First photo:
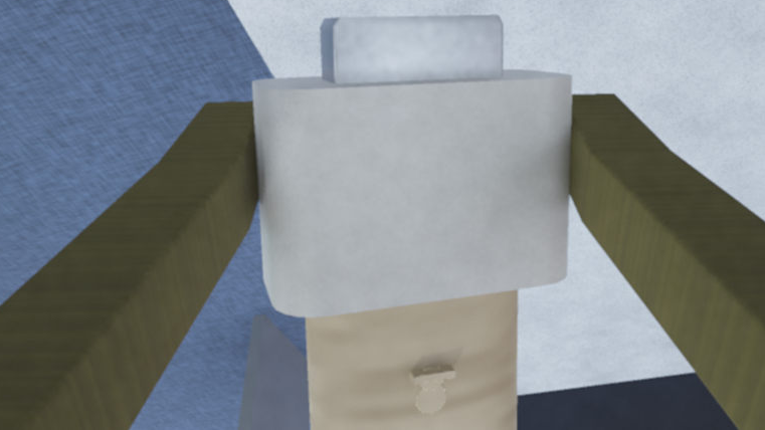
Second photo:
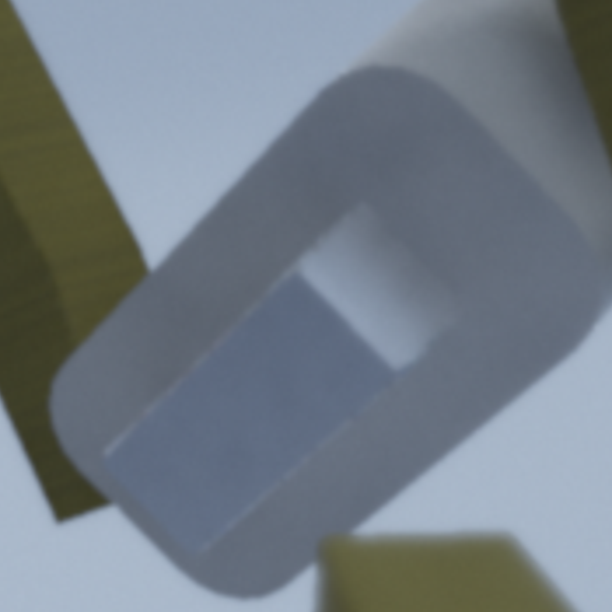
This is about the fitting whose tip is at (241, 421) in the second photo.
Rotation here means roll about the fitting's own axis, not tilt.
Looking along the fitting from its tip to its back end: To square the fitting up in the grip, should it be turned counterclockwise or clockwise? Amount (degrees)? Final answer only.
clockwise, 16 deg
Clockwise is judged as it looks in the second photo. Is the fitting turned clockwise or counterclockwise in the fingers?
counterclockwise
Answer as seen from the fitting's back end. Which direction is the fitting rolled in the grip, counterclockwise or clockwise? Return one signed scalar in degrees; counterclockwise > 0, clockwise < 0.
-16
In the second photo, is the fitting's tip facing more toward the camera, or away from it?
toward
